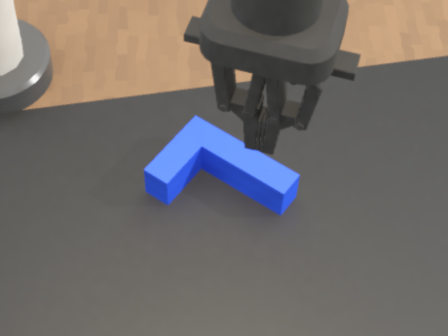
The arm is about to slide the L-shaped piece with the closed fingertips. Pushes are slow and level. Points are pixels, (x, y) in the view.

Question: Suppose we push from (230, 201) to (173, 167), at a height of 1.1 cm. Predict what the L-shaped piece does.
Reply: It slides, and turns clockwise by about 20° (seen from above).
